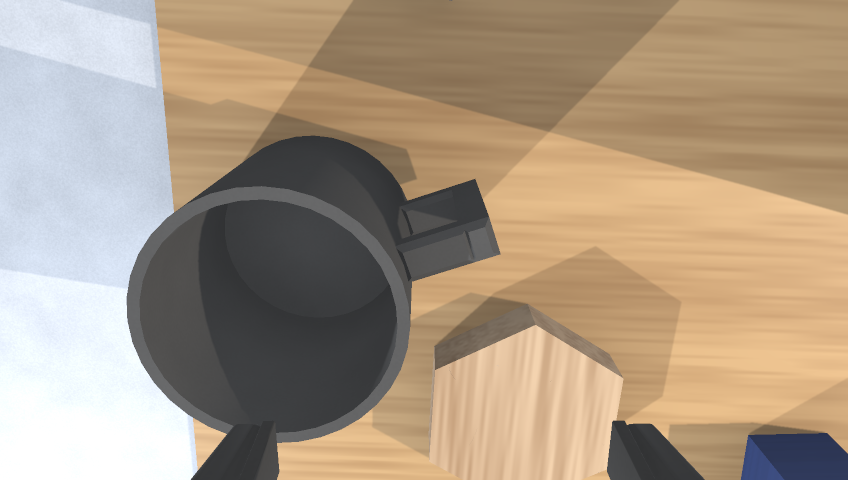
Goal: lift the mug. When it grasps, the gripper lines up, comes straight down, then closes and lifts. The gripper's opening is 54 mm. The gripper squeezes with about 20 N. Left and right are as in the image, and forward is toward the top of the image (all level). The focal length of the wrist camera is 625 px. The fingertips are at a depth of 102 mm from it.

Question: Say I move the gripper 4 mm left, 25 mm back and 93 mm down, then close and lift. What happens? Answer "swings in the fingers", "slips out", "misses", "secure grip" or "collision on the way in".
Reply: secure grip
